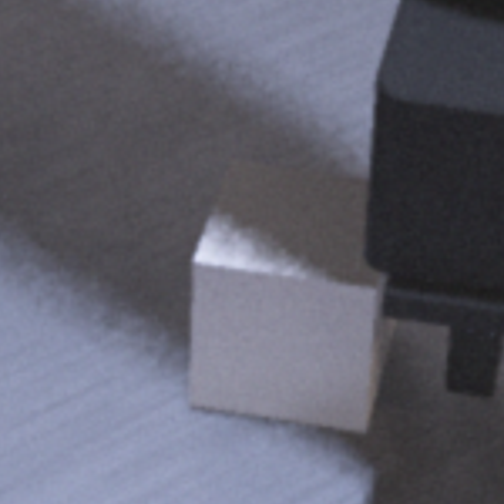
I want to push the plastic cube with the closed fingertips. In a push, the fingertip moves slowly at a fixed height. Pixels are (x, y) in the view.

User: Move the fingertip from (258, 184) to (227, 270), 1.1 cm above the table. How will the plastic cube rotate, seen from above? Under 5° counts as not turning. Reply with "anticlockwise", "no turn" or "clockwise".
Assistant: anticlockwise

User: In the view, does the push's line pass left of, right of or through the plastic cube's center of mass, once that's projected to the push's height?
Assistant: Left of it

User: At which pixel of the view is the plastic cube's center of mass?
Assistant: (297, 294)

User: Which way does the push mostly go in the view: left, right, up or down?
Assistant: down
